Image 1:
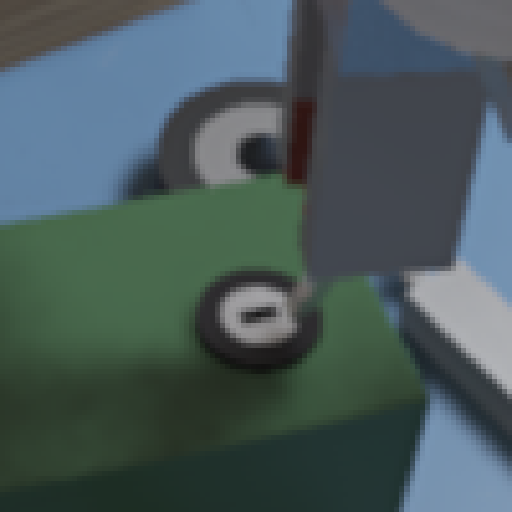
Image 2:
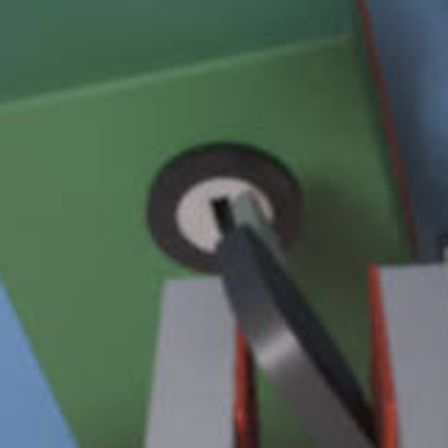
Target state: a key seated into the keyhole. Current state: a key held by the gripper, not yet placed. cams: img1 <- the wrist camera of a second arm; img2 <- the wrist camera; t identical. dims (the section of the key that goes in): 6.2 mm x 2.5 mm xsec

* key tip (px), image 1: (292, 314)
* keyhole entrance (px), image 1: (259, 315)
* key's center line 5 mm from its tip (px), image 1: (304, 298)
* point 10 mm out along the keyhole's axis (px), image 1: (264, 272)
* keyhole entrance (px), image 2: (224, 216)
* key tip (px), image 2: (247, 204)
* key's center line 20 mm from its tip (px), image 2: (274, 278)
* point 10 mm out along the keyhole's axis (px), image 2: (221, 270)
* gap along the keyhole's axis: 3.4 mm
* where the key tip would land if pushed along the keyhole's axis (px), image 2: (248, 187)
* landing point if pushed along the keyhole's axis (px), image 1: (290, 329)

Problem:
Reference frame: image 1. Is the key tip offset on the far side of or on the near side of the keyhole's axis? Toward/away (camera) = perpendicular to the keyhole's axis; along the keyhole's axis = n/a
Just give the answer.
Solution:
near side

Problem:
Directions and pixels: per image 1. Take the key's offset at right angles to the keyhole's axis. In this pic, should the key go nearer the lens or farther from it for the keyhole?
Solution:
Farther

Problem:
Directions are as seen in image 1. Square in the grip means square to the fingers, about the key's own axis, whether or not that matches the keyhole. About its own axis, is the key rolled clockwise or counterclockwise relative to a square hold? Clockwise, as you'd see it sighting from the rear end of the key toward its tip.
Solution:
counterclockwise

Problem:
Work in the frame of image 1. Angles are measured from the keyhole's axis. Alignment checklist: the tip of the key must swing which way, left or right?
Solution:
right

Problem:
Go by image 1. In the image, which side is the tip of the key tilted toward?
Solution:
Left

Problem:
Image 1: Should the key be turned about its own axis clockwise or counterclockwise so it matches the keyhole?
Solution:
clockwise

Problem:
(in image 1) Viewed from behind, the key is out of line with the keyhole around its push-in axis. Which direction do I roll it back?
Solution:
Clockwise

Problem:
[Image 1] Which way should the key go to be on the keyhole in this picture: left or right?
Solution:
left

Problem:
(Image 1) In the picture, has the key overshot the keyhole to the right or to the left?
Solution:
It has overshot to the right.

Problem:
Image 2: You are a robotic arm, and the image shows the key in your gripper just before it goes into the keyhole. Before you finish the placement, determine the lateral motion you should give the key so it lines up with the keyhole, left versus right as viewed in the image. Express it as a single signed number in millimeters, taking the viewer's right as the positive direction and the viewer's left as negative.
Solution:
-2.9 mm

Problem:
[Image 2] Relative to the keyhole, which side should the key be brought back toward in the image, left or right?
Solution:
Left
